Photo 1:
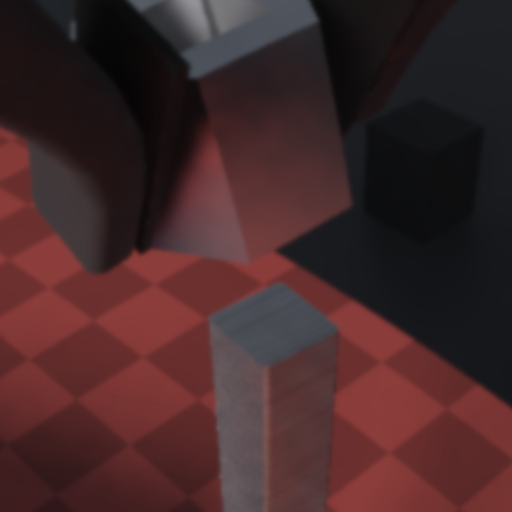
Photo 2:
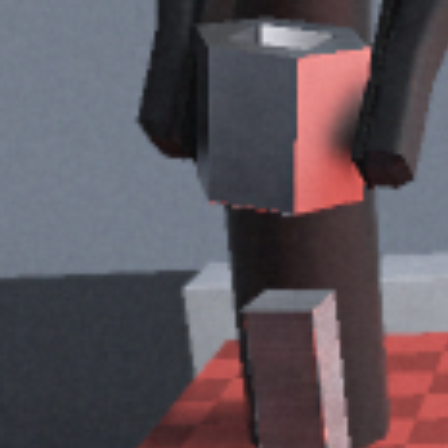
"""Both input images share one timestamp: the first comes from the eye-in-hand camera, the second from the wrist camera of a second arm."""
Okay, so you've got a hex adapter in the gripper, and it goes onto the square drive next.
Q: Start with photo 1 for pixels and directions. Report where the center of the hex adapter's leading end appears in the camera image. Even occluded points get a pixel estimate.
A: [237, 191]
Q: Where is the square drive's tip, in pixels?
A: [273, 322]
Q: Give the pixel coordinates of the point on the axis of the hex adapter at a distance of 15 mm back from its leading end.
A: [207, 85]
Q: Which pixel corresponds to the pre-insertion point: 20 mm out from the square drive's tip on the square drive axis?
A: [269, 195]
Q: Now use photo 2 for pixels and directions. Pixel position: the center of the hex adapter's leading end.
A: [278, 188]
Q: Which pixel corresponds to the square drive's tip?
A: [288, 300]
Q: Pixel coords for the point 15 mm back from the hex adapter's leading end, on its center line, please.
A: [280, 93]
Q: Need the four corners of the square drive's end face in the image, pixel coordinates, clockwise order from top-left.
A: [240, 310], [265, 290], [335, 289], [313, 310]
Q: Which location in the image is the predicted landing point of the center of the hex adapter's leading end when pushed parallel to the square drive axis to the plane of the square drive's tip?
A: [292, 306]
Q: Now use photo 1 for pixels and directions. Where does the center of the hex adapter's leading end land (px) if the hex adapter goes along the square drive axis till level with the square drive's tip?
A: [244, 313]
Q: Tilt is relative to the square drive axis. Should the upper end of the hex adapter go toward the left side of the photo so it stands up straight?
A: No
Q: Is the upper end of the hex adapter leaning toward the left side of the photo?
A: Yes
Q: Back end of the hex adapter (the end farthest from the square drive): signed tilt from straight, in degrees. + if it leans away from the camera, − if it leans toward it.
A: -3°
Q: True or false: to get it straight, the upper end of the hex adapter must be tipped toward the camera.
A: False
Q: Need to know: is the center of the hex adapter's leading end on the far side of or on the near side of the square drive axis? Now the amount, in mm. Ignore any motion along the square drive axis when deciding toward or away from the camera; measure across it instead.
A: far side, 1.9 mm
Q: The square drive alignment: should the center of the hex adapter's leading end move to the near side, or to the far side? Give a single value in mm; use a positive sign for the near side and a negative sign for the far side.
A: +1.9
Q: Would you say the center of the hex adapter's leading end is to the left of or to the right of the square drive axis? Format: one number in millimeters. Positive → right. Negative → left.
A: -3.7
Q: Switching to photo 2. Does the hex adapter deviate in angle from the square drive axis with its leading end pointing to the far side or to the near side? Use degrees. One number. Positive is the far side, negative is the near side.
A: +6
